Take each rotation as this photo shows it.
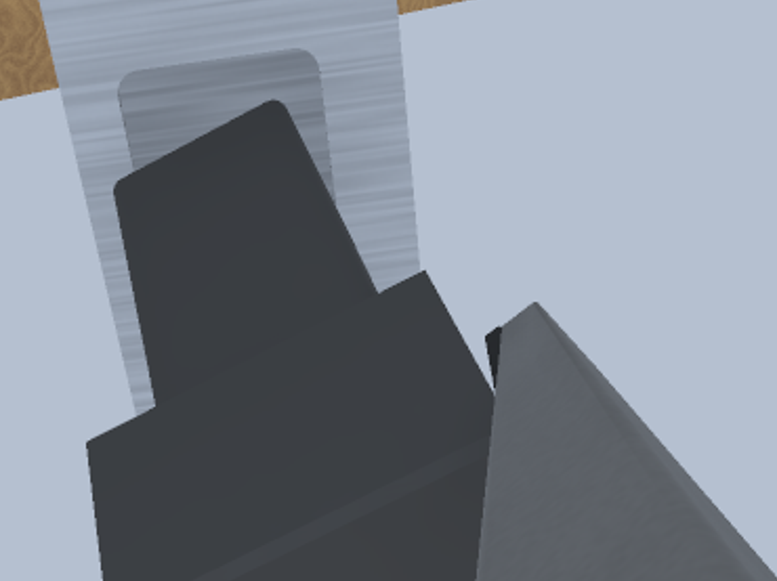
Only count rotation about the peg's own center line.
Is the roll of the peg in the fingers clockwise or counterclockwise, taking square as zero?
Clockwise
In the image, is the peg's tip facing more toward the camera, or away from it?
Away
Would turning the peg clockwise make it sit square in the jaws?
No
